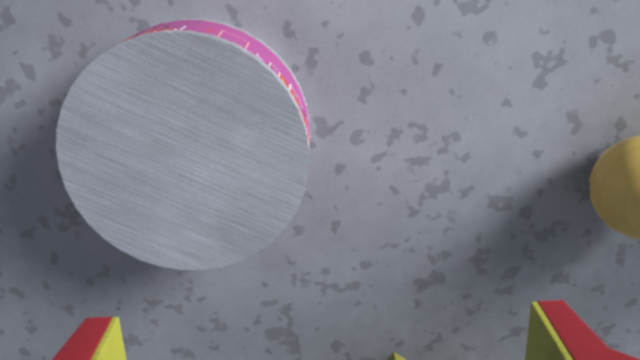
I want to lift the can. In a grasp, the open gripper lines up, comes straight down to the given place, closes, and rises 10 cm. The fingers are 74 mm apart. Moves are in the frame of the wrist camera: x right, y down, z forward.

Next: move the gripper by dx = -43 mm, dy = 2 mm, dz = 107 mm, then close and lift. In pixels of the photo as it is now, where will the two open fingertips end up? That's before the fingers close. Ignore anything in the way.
(100, 281) and (306, 274)

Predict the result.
The fingers miss it, and close on air.
